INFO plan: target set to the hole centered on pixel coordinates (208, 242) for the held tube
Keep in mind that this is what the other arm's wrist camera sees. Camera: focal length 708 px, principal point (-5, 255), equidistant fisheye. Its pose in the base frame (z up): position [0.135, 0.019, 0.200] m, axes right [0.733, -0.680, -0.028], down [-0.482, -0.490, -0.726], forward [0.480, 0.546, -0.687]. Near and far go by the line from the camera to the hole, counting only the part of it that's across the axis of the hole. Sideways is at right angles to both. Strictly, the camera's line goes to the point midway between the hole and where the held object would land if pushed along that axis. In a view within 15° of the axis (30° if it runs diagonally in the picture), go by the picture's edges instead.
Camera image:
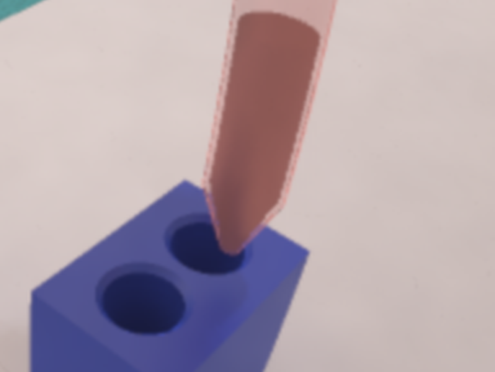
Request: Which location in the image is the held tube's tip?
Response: (230, 247)

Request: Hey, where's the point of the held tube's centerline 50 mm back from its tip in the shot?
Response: (267, 85)

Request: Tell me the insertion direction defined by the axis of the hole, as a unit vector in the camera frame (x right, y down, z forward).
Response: [0.03, 0.73, 0.69]

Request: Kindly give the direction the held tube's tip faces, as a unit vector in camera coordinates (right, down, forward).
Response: [0.03, 0.73, 0.69]

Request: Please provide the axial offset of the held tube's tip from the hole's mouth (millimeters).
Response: 8.9 mm

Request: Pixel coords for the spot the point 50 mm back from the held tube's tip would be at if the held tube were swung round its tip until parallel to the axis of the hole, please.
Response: (267, 85)

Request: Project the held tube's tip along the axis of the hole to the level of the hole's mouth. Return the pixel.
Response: (223, 270)

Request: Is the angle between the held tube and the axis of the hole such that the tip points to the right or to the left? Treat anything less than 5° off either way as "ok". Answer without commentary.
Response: ok

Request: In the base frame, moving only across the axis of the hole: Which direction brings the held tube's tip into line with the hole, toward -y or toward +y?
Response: +y

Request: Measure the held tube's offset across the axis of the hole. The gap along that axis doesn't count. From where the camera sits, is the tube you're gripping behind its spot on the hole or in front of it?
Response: In front

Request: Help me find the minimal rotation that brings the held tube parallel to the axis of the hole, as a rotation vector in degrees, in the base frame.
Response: [0, 0, 0]

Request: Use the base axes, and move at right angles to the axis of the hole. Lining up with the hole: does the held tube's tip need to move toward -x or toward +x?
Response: +x

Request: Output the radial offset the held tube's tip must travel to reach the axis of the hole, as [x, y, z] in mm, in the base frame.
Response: [6.6, 9.7, 0.0]

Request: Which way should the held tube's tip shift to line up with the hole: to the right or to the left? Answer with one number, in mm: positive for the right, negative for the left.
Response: -6.1

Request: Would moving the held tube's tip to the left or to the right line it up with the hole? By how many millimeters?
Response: left, 6.1 mm
